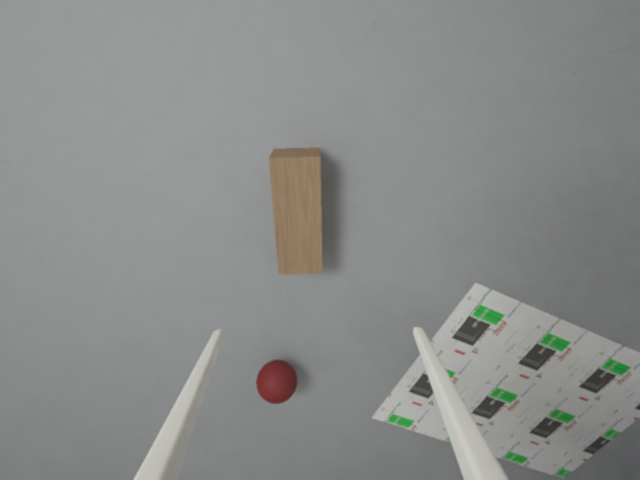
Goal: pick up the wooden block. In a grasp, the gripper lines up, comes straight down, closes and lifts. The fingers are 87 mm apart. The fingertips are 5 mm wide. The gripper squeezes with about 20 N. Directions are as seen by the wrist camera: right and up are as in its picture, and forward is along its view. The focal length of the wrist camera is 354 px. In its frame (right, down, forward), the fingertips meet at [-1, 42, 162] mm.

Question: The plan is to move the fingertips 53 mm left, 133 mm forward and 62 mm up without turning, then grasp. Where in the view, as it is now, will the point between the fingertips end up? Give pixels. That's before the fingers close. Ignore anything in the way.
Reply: [255, 215]

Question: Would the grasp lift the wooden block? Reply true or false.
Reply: false

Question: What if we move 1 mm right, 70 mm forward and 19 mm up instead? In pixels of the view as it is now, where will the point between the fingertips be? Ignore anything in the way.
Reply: [319, 275]

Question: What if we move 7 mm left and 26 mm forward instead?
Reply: [304, 318]

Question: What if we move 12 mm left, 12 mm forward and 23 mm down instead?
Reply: [295, 372]

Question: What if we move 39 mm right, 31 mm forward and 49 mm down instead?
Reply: [390, 406]

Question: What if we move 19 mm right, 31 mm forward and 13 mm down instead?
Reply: [353, 340]

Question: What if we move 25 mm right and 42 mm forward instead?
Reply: [363, 312]

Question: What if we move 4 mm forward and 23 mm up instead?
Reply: [318, 280]

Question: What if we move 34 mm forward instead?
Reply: [318, 315]
